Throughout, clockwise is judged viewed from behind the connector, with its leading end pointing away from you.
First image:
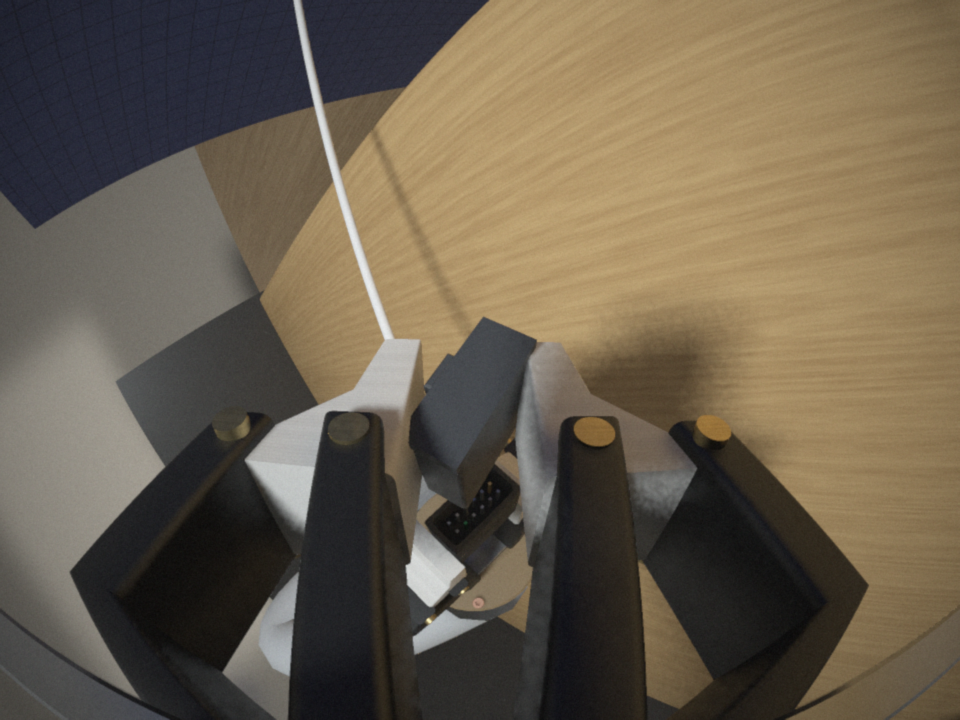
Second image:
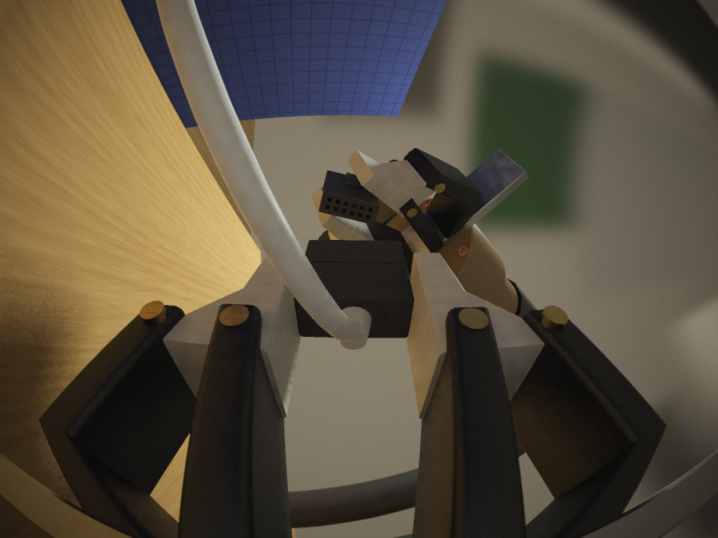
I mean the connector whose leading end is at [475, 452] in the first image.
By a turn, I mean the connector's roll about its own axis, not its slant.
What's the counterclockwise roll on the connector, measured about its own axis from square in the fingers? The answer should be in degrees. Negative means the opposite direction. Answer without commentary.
-29.4
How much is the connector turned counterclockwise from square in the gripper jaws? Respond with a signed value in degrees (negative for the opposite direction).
-29.4
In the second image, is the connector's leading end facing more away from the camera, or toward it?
toward
